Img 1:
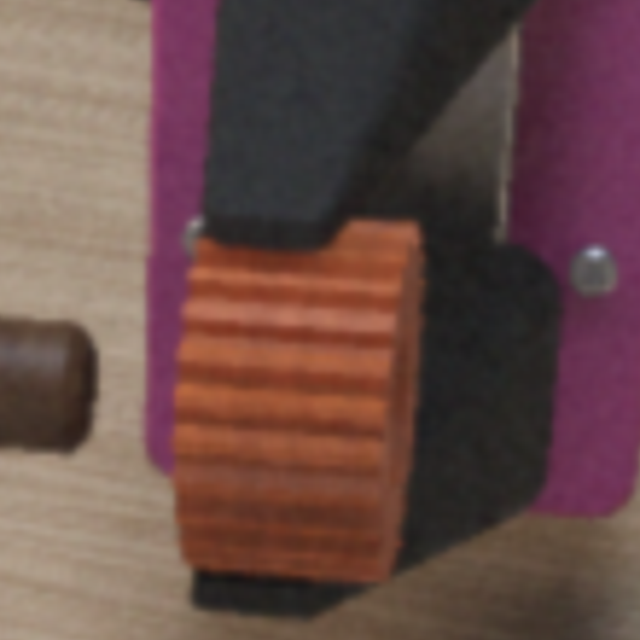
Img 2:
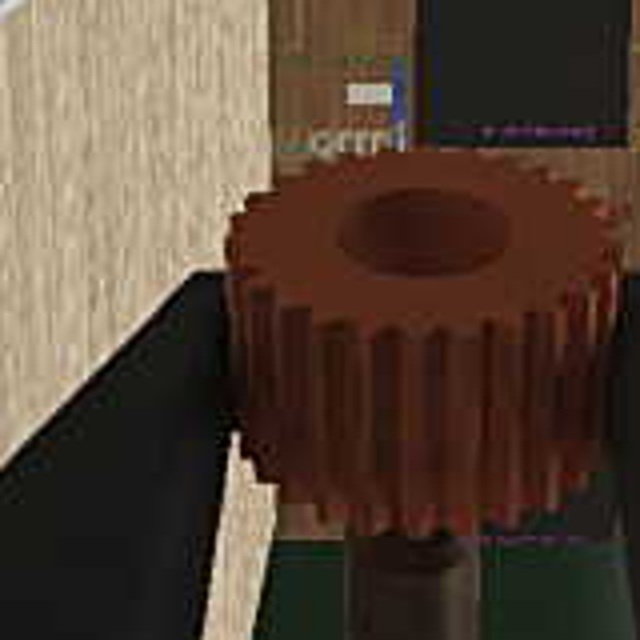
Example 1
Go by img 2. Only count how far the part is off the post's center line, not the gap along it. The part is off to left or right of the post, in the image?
Right
